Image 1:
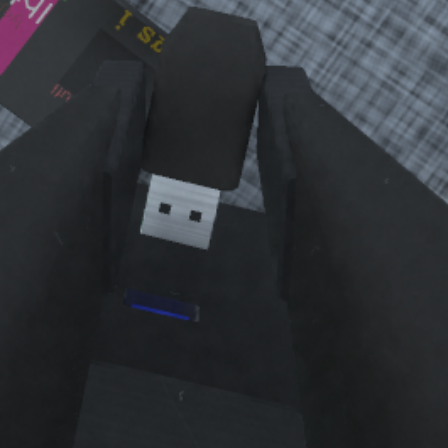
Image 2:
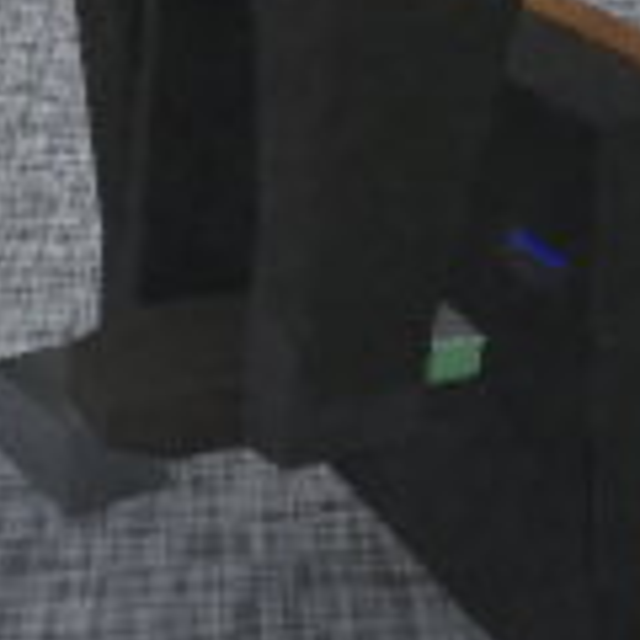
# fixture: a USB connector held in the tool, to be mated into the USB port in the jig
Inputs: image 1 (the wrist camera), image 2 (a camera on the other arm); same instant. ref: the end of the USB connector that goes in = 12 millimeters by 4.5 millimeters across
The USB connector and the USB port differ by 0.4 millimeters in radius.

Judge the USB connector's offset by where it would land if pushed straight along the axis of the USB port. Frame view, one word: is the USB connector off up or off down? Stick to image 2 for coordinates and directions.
down
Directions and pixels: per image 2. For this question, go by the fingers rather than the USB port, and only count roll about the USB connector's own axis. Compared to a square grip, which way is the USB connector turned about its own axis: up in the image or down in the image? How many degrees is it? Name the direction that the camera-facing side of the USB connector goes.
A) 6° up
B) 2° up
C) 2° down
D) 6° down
D
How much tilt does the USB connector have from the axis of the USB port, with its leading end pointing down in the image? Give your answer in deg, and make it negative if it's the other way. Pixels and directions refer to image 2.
2
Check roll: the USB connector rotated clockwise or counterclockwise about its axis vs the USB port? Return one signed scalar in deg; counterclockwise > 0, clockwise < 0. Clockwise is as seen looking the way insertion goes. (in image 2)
-5
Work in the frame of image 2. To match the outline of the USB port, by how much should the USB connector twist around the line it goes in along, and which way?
Anticlockwise, 5°.
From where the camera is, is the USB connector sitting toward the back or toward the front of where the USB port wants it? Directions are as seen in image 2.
back
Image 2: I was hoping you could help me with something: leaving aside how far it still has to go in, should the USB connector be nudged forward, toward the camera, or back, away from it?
forward
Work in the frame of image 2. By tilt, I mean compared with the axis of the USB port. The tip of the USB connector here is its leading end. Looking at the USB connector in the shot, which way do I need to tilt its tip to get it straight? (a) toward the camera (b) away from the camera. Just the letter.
a
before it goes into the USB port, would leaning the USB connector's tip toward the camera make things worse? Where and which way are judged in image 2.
no
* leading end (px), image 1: [175, 236]
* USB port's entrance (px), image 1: [161, 305]
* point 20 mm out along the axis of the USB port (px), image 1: [190, 193]
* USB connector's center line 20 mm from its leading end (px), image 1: [198, 128]
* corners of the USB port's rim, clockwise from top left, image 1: [125, 288], [199, 305], [198, 322], [122, 304]
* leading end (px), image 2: [453, 328]
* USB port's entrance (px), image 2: [532, 259]
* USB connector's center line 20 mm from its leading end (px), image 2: [278, 360]
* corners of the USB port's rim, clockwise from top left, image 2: [504, 216], [563, 257], [562, 305], [503, 262]
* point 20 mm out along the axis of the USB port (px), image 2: [360, 293]
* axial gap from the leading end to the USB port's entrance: 0.95 cm
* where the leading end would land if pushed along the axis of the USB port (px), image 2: [532, 311]
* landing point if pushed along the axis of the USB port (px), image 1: [162, 286]
